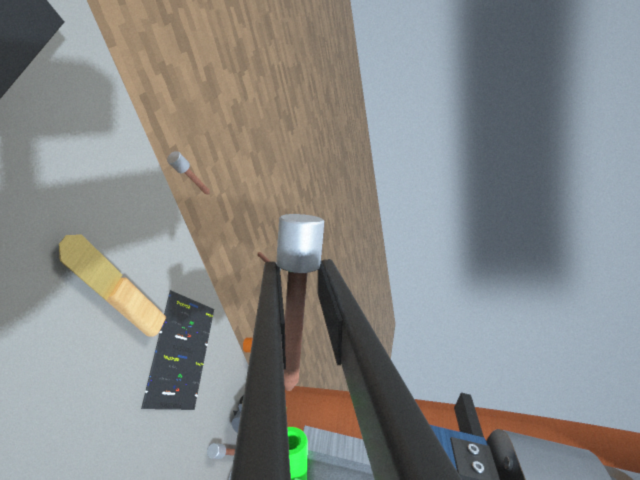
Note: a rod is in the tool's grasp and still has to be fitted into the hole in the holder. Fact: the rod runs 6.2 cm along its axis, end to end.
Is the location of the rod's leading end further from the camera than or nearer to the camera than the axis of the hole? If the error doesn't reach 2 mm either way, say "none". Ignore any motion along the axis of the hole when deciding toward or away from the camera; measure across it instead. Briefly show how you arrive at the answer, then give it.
Tip at (288,389), hole at (290,440)
Gap along the axis ≈ 19.3 mm
Pushed straight in, it lands at (289,428)
Its miss has a component of 12.1 px further from the camera
Scale that way ≈ 2.27 px/mm
Offset = 12.1 / 2.27 = 5.3 mm
Answer: Further

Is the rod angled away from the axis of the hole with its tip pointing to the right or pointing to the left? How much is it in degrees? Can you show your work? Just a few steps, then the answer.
Tip at (288,389)
50 mm back along its center line: (299,255)
If it were straight, that would be at (286,264)
The difference has a component of 12.7 px to the right
At about 3.16 px/mm, that's 12.7 / 3.16 = 4.0 mm
Its back end leans asin(4.0 / 50) = 5° that way, so its tip points to the left
Answer: 5° left

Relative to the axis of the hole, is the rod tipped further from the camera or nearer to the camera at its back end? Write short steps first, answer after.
Tip at (288,389)
50 mm back along its center line: (299,255)
If it were straight, that would be at (286,264)
The difference has a component of 11.0 px further from the camera
At about 1.39 px/mm, that's 11.0 / 1.39 = 7.9 mm
Its back end leans asin(7.9 / 50) = 9° that way, so its tip points nearer to the camera
Answer: Further

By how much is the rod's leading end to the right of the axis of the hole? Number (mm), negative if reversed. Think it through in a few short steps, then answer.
Tip at (288,389), hole at (290,440)
Gap along the axis ≈ 19.3 mm
Pushed straight in, it lands at (289,428)
Its miss has a component of 0.4 px to the left
Scale that way ≈ 2.71 px/mm
Offset = 0.4 / 2.71 = 0.1 mm
Answer: -0.1

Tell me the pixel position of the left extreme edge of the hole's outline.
(280,441)

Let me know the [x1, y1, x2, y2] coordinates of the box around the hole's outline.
[280, 432, 299, 448]

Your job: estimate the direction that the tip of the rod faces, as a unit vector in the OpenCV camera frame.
[-0.09, 0.97, 0.25]

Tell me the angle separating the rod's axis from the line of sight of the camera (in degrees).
55

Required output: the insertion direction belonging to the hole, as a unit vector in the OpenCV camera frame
[-0.02, 0.91, 0.40]

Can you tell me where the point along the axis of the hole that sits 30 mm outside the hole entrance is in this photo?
(289,376)

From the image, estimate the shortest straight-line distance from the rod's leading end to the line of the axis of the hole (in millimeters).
5.3
